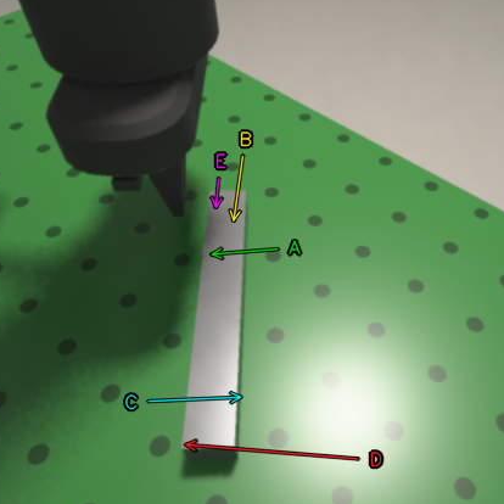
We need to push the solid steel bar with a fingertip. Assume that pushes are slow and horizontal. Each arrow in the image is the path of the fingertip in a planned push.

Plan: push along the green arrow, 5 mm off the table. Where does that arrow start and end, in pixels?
From (278, 249) to (212, 254)

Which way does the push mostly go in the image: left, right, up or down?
left

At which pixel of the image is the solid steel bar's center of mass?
(222, 304)

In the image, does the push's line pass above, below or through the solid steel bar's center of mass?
Above it

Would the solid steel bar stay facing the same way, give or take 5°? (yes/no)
no
